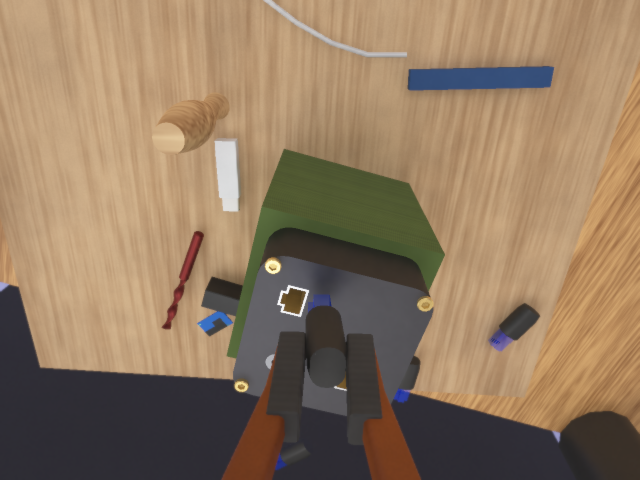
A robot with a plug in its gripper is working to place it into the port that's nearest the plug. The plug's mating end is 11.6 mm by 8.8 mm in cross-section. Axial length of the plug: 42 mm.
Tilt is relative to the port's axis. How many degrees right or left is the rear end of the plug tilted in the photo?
3° right.
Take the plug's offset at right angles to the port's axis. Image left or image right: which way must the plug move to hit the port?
Image left
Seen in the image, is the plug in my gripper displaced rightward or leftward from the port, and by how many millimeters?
Rightward, 11.3 mm
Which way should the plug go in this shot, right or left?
It should go left.
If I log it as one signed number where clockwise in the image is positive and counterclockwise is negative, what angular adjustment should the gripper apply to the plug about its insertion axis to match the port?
15°
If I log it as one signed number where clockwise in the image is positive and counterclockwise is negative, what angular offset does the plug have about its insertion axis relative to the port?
-15°
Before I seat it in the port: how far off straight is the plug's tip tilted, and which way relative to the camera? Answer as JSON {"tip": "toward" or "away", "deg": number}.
{"tip": "away", "deg": 7}
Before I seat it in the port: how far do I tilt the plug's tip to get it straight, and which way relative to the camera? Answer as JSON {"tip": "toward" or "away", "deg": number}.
{"tip": "toward", "deg": 7}
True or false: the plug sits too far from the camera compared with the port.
False
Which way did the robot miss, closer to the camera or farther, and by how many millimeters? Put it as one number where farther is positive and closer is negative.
-3.5 mm
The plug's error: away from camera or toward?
Toward the camera.
